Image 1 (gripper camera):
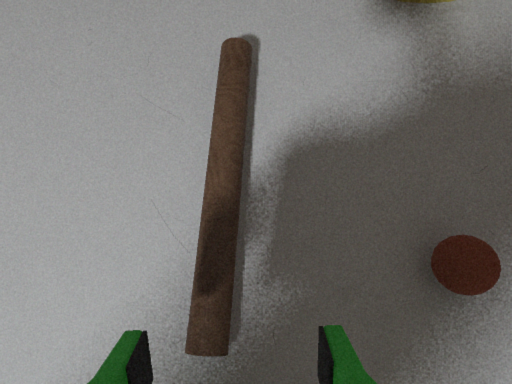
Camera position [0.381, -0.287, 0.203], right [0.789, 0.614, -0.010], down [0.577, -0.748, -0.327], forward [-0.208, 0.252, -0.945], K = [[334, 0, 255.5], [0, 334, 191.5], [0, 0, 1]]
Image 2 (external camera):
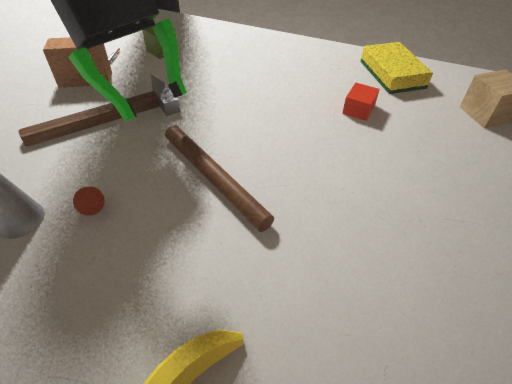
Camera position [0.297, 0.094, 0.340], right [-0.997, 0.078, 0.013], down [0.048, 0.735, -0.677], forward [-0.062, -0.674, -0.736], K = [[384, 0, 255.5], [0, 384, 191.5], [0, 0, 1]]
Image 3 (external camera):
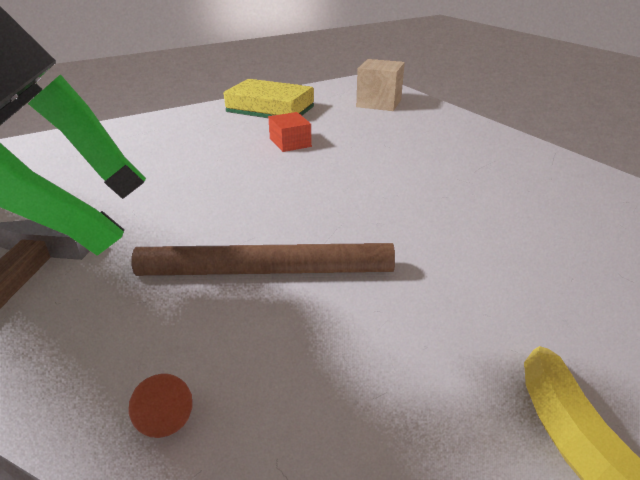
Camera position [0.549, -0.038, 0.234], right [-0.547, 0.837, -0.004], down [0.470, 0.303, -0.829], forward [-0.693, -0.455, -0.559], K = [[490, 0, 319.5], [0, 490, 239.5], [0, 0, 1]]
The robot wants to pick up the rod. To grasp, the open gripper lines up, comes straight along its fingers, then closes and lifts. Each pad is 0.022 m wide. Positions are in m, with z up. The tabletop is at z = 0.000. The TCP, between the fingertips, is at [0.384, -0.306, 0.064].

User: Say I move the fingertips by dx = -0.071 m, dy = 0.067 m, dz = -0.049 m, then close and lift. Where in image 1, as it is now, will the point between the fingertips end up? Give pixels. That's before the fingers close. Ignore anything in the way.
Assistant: [219, 168]

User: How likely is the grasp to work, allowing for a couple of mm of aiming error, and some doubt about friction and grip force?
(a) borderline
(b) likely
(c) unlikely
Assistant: b

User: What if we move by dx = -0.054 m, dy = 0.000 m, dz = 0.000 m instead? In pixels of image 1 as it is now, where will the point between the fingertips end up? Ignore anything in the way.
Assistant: [132, 263]

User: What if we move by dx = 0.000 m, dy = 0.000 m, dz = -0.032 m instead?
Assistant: [239, 343]

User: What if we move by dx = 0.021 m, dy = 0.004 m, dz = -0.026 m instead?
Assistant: [280, 368]

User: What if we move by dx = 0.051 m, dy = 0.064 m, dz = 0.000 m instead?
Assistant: [436, 298]

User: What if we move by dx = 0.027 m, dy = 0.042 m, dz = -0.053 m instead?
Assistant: [329, 307]

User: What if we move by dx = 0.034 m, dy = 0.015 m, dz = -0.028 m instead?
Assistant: [317, 367]
